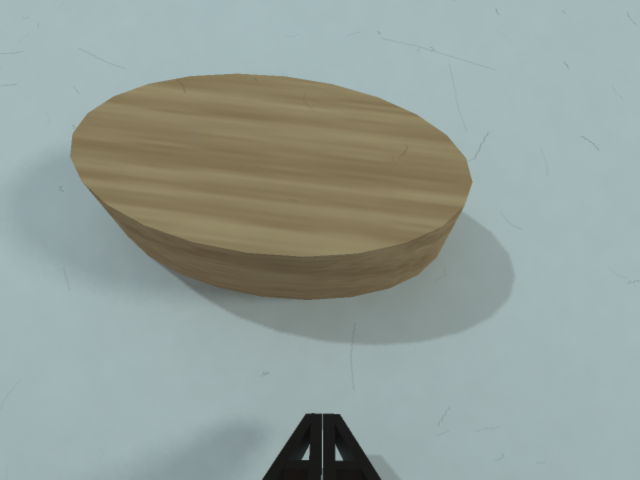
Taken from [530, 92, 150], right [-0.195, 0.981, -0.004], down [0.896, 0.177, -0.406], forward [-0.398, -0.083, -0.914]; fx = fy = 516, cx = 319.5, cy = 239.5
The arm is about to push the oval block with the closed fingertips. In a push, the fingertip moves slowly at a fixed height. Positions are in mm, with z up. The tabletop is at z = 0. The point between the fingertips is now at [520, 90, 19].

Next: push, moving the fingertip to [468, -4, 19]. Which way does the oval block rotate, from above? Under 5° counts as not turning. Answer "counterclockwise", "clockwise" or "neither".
neither

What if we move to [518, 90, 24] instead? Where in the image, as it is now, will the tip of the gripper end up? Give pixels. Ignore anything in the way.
[324, 413]

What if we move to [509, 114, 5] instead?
[415, 402]

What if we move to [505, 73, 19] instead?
[269, 345]

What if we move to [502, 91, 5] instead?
[336, 360]
